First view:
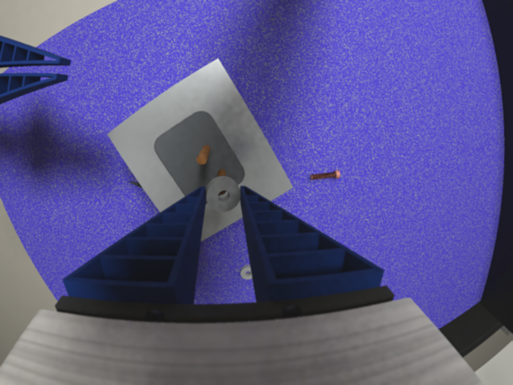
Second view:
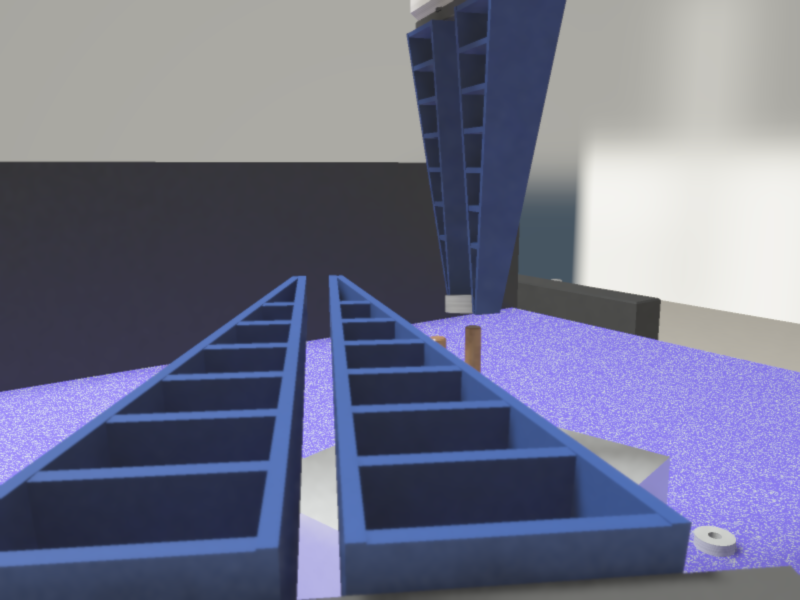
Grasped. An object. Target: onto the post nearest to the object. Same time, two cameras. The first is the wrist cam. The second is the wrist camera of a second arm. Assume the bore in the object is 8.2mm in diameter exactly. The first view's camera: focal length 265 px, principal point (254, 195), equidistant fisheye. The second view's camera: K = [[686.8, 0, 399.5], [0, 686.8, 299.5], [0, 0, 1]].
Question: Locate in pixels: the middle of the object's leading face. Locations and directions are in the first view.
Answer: (222, 192)

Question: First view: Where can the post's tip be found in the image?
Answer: (221, 190)

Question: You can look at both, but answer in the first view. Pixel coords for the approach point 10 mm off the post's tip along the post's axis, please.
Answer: (221, 194)

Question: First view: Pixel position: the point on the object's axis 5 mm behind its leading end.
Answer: (223, 194)

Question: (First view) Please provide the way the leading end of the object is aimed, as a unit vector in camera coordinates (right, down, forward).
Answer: [-0.27, -0.36, 0.89]

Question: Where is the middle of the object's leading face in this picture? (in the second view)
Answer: (472, 312)

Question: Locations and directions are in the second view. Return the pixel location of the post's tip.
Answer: (473, 326)

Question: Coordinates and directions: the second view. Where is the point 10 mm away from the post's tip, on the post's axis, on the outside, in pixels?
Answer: (473, 304)

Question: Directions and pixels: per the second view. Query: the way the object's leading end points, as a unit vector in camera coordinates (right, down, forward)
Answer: [0.00, 1.00, 0.02]

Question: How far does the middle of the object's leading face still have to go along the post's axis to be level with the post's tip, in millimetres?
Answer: 6 mm

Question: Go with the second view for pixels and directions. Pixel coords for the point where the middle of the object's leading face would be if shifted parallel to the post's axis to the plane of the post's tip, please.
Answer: (471, 326)

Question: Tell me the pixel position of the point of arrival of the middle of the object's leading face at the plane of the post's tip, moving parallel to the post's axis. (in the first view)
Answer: (222, 189)

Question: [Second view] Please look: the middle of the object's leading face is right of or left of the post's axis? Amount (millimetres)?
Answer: left, 1 mm

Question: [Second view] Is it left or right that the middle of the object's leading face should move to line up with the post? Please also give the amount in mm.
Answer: right, 1 mm

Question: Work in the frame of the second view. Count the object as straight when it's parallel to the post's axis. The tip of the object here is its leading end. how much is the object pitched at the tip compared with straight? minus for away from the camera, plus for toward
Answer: +10°

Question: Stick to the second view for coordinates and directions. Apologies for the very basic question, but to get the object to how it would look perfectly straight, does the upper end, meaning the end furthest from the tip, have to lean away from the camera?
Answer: No

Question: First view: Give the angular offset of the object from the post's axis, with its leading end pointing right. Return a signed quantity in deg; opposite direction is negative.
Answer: -9
